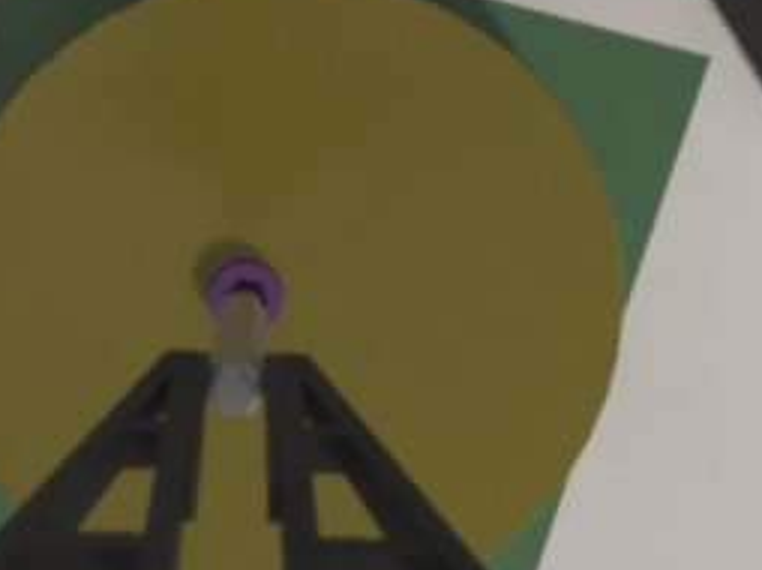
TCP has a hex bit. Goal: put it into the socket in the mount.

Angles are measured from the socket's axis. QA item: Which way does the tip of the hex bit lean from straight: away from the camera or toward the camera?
The tip leans 3.0° away from the camera.
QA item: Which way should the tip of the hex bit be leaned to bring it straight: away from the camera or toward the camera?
The tip should be leaned 3.0° toward the camera.
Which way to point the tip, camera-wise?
Toward the camera.
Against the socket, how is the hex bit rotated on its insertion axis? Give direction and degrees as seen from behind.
Anticlockwise 12.6°
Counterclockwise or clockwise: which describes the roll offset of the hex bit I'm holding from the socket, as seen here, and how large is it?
Counterclockwise, 12.6°.
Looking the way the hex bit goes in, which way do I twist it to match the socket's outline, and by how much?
Clockwise, 12.6°
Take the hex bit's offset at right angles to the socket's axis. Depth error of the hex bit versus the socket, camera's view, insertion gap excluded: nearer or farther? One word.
nearer
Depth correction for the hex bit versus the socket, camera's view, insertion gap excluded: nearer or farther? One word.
farther
